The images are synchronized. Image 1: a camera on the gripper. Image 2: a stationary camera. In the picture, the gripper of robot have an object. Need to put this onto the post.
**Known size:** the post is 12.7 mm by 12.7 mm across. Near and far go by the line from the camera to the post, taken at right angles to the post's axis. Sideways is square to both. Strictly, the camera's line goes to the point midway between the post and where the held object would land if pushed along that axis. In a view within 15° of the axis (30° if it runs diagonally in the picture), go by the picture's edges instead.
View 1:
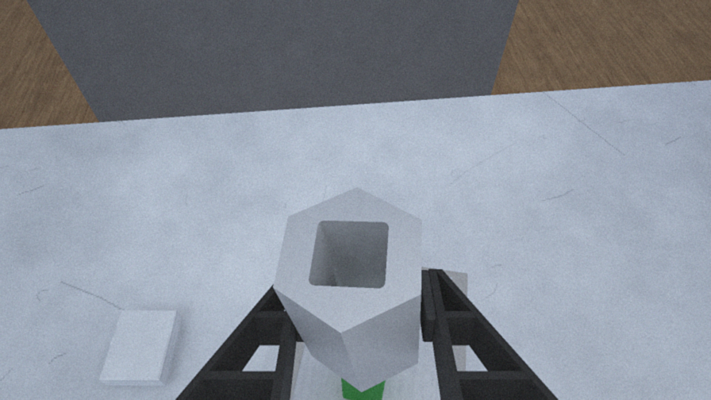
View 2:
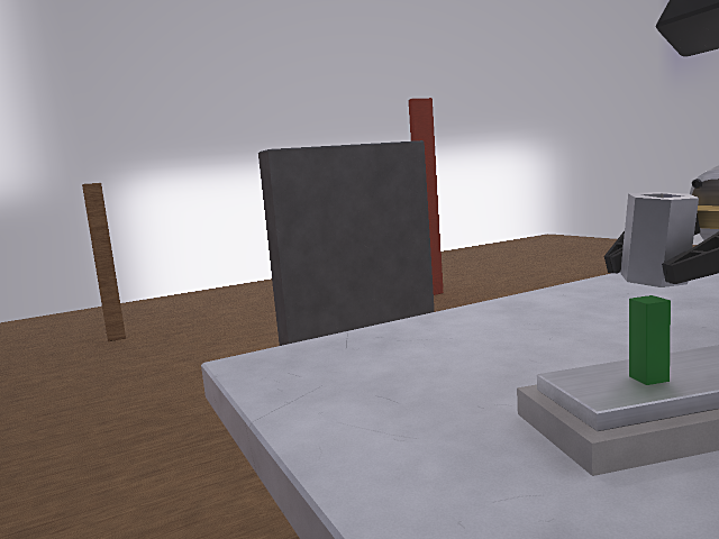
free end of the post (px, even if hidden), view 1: (366, 338)
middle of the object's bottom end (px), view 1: (366, 330)
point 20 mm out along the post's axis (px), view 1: (368, 305)
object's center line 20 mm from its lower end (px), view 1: (359, 296)
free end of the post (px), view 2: (649, 299)
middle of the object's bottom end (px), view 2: (652, 279)
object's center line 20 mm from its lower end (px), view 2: (657, 236)
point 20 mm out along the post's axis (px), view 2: (649, 257)
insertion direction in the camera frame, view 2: [0.08, 0.98, 0.17]
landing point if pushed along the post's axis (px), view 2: (652, 299)
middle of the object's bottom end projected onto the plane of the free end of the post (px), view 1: (366, 343)
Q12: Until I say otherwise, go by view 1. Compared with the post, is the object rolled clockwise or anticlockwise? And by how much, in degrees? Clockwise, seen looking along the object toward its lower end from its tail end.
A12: 4 degrees anticlockwise
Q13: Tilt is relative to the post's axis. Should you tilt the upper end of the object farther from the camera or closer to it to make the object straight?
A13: farther
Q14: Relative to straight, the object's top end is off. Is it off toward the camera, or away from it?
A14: toward
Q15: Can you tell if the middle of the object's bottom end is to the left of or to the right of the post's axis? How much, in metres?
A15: 0.0001 m left
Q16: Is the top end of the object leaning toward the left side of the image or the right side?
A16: Left side
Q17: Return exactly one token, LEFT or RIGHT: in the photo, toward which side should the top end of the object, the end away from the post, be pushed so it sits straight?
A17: RIGHT
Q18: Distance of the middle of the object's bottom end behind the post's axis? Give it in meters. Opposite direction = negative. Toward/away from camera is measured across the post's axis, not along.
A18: -0.0015
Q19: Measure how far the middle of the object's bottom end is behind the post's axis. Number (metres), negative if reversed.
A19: -0.0015
